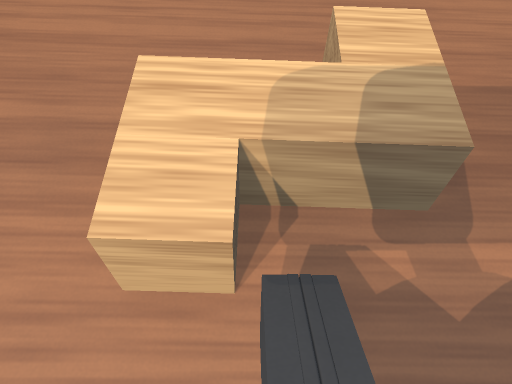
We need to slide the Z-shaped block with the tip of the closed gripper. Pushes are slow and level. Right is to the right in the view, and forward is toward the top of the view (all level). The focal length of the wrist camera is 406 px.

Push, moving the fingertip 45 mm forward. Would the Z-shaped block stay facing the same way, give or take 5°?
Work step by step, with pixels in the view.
The push goes from (296, 303) to (287, 130).
In the view, it goes mostly up.
The center of mass is at (288, 135). Projected to the push's height, it's at (289, 129).
The push's line passes through the center of mass.
Pushing up, through the center of mass, slides it with almost no turn.
Answer: Yes.
